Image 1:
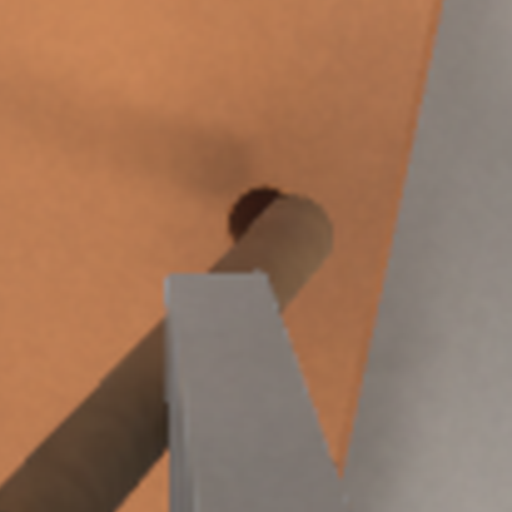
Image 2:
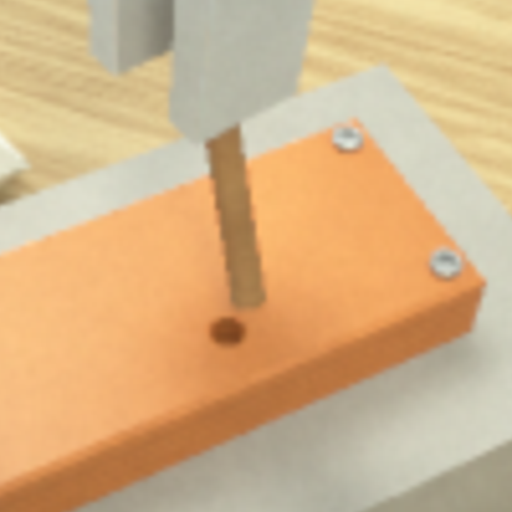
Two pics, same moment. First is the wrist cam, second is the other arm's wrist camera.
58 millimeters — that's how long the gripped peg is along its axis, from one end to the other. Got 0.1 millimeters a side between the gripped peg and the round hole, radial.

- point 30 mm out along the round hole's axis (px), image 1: (323, 431)
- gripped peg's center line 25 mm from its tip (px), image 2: (226, 161)
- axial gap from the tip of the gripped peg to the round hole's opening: 7.0 mm
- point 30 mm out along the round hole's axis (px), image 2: (233, 211)
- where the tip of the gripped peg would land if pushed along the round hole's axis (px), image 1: (287, 190)
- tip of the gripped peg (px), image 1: (299, 230)

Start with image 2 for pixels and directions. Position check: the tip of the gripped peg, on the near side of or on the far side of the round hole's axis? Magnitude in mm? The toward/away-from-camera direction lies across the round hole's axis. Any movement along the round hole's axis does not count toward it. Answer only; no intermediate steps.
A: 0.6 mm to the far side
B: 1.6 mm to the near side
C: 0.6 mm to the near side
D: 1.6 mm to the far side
A

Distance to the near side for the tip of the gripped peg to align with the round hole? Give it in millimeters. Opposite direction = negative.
0.6
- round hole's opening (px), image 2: (227, 330)
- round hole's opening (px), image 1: (265, 224)
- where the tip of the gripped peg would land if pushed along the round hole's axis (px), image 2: (247, 328)

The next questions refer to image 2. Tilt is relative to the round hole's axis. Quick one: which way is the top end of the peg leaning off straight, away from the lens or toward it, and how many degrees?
Away from the lens, 24°
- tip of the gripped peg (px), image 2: (249, 303)
